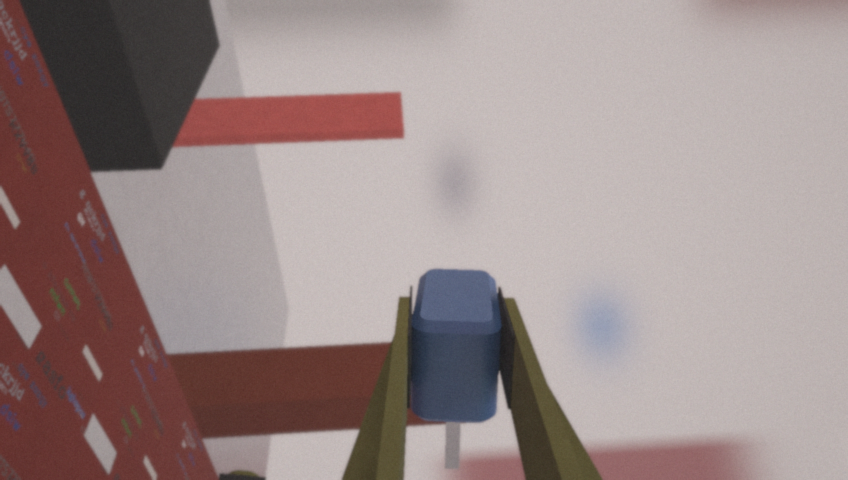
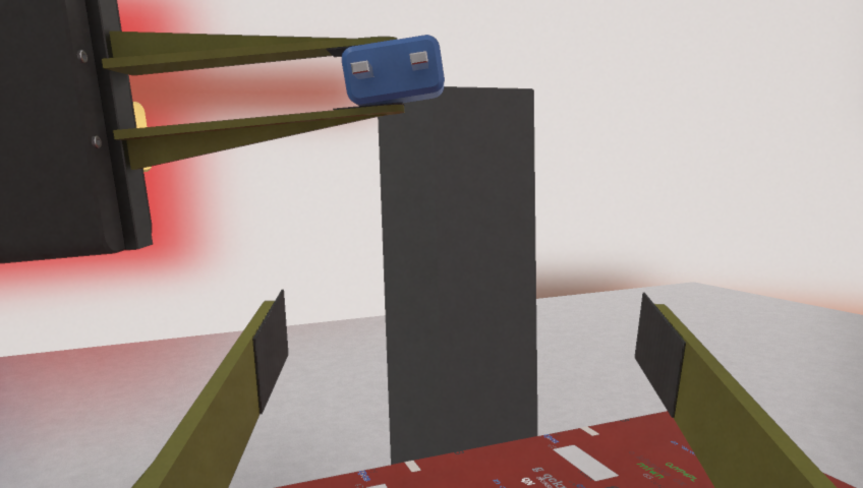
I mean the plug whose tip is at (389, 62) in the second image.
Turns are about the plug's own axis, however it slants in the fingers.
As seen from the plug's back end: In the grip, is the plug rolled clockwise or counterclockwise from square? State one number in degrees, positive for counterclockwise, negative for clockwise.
-4
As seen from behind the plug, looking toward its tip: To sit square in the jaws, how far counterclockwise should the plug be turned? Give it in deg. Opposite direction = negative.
+4
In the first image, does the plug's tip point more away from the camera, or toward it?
Away
